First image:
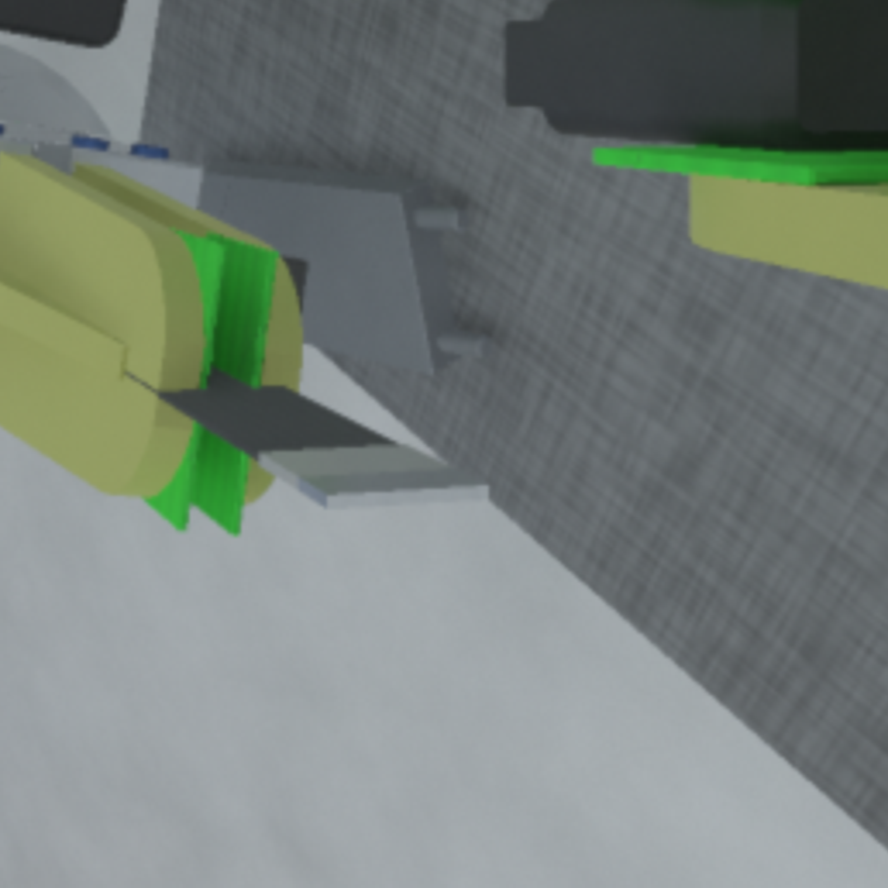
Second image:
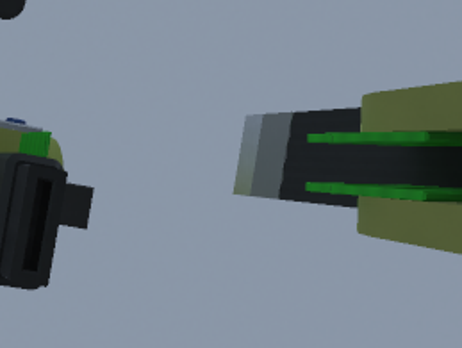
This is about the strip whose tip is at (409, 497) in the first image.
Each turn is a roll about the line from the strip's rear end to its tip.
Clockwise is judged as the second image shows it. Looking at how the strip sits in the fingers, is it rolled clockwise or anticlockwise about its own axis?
clockwise

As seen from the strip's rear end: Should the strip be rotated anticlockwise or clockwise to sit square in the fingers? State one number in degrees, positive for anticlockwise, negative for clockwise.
8
